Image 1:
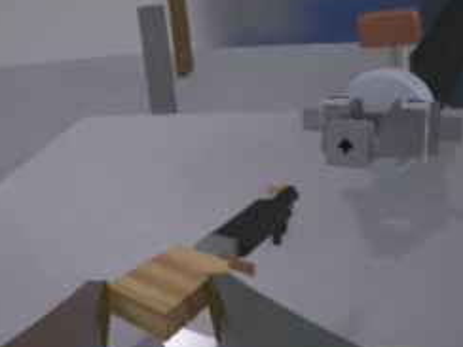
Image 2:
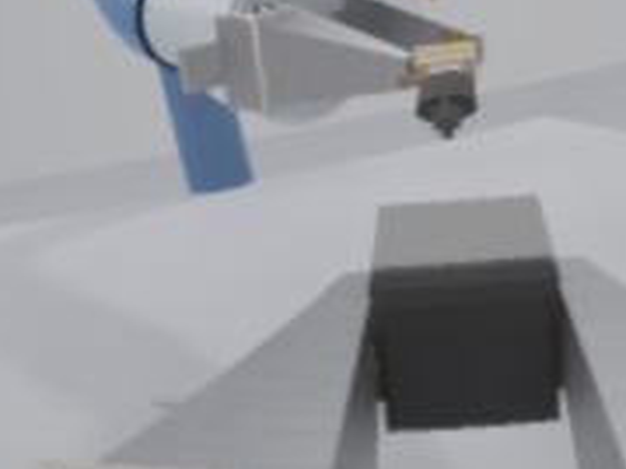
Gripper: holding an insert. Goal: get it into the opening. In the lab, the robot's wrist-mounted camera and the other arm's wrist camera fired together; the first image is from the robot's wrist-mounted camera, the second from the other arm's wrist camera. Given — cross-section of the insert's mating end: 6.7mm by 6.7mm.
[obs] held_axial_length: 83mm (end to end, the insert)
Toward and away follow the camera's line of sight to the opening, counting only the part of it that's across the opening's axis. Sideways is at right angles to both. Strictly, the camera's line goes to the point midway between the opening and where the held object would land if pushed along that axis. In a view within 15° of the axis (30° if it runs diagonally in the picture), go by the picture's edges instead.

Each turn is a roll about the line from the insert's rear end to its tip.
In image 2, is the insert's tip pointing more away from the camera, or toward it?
toward
